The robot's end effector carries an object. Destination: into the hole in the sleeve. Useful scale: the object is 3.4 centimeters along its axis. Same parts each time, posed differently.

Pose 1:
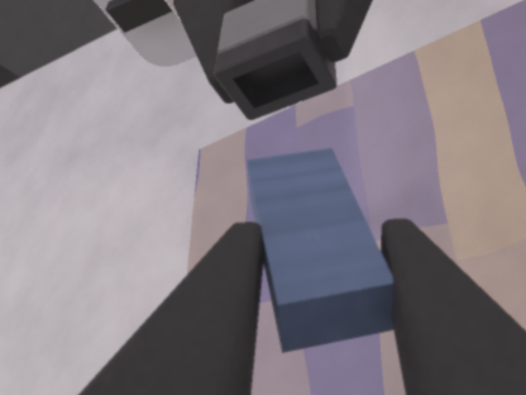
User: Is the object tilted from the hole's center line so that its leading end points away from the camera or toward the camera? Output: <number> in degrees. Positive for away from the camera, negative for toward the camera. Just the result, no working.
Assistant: 15
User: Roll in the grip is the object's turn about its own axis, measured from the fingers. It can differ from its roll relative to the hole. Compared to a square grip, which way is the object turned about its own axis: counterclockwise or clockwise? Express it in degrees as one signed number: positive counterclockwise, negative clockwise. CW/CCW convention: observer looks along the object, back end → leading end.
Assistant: 1
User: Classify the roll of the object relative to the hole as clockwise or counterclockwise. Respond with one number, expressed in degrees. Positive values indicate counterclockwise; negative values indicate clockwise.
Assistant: -25
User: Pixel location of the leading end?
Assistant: (290, 173)
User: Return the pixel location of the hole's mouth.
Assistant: (276, 81)
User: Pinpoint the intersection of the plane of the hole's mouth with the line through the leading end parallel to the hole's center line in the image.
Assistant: (292, 76)

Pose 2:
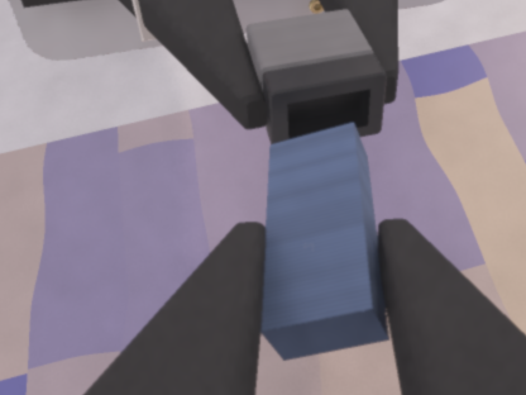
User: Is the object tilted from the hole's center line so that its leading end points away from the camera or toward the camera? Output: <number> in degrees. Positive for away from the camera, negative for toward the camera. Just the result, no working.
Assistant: 4
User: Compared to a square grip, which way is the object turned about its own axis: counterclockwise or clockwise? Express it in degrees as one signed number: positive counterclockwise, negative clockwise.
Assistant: 19
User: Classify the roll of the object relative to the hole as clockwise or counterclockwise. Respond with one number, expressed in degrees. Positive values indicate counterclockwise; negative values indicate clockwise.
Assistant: 19
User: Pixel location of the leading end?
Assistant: (319, 150)
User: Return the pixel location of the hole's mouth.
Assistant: (329, 115)
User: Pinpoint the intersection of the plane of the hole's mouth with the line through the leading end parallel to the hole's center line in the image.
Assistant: (304, 113)

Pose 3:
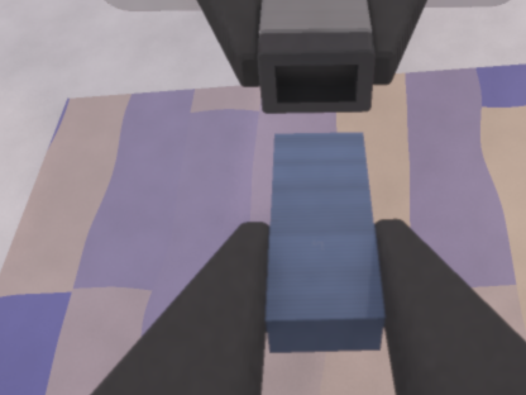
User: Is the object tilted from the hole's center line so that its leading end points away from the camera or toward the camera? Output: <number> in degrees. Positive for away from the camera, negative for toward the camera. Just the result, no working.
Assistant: 0
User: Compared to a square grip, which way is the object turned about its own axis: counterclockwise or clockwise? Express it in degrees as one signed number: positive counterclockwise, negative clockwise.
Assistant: 0
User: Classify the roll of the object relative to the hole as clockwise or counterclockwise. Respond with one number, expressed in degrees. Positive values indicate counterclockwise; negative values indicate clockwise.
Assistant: 0
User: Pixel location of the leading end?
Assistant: (318, 150)
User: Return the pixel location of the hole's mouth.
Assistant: (316, 84)
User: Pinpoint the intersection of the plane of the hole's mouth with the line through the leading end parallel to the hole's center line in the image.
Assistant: (316, 84)

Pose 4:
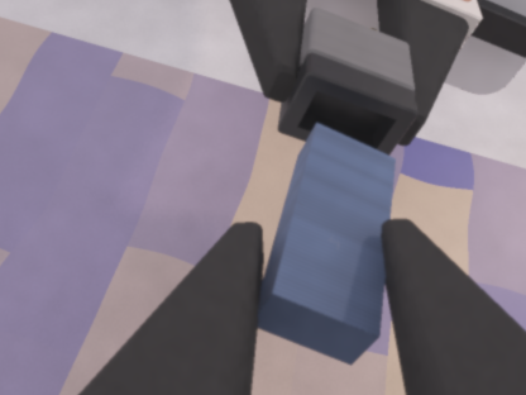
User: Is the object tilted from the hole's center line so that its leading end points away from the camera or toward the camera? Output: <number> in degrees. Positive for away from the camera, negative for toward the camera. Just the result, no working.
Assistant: 2
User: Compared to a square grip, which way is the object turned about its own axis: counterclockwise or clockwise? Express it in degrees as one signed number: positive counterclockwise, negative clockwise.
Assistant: -24
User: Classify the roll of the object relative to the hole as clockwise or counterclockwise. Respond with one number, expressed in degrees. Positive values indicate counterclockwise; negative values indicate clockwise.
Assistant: -1
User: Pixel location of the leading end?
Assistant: (346, 156)
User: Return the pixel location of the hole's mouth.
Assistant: (346, 123)
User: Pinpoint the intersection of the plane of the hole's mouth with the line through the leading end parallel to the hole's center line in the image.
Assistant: (346, 123)

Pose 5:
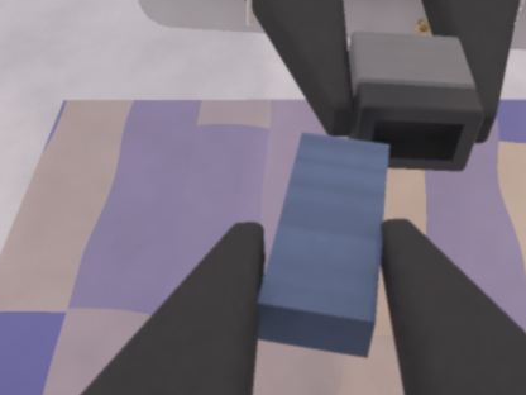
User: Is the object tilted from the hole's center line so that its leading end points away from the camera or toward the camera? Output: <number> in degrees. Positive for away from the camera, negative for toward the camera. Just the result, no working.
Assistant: 5
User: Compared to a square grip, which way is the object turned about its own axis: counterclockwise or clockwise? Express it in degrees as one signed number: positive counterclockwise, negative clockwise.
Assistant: -4
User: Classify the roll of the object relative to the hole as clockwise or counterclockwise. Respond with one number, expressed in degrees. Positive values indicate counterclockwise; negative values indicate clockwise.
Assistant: 1
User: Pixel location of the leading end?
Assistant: (343, 156)
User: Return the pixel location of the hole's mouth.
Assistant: (415, 141)
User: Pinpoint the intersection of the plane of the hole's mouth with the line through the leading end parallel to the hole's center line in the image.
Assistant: (341, 138)
